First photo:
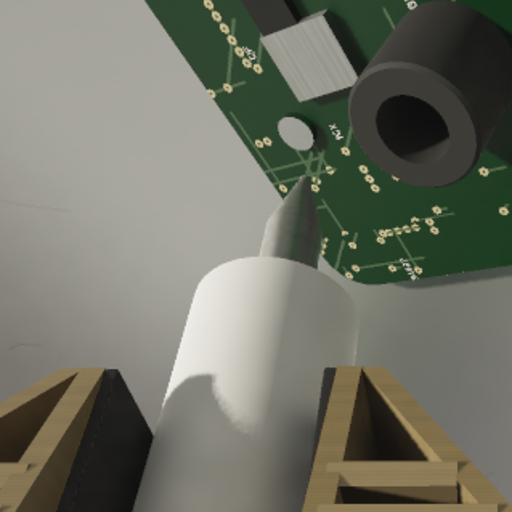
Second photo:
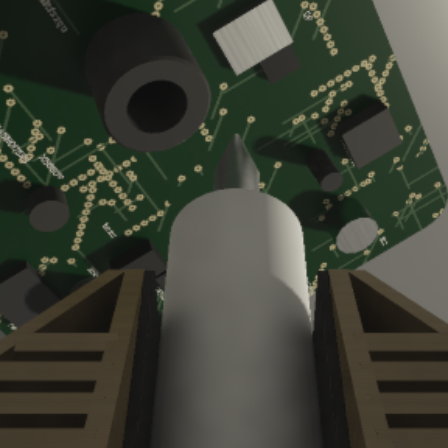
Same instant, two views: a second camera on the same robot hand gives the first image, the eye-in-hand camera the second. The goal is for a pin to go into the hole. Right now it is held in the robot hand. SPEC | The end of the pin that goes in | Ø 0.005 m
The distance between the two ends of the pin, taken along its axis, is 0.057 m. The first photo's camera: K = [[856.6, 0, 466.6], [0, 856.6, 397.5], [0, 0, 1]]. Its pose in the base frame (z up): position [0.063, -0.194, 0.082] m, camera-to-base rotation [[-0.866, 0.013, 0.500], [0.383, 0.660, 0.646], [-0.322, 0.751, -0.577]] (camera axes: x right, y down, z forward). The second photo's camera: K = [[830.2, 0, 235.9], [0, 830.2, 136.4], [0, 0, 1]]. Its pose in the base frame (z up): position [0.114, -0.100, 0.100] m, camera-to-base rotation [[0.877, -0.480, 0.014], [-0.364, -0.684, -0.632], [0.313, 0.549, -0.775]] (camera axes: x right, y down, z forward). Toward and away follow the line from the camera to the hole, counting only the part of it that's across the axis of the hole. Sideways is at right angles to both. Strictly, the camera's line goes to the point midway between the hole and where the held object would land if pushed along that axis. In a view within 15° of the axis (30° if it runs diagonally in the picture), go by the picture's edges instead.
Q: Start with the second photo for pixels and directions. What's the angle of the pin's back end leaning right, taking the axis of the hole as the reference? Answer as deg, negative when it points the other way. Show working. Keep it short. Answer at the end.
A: Tip at (236, 136)
30 mm back along its center line: (236, 334)
If it were straight, that would be at (341, 321)
The difference has a component of 99.8 px left
At about 11.34 px/mm, that's 99.8 / 11.34 = 8.8 mm
Its back end leans asin(8.8 / 30) = 17° that way, so its tip points right
=> -17
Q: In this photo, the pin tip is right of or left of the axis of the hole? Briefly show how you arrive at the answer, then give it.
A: Tip at (236, 136), hole at (157, 107)
Gap along the axis ≈ 9.4 mm
Pushed straight in, it lands at (212, 95)
Its miss has a component of 54.8 px right
Scale that way ≈ 8.02 px/mm
Offset = 54.8 / 8.02 = 6.8 mm
=> right
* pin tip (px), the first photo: (305, 178)
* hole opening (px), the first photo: (412, 130)
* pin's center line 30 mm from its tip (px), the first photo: (253, 439)
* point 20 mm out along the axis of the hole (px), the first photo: (327, 265)
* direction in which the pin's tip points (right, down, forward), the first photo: [0.01, -0.79, 0.62]
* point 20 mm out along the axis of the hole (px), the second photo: (203, 206)
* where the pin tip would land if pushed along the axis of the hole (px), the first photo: (345, 121)
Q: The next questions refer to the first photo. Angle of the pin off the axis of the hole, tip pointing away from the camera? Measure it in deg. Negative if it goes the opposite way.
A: 10
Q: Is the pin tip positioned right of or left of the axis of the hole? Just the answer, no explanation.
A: left
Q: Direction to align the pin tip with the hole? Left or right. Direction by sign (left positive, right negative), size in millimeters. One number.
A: -5.8
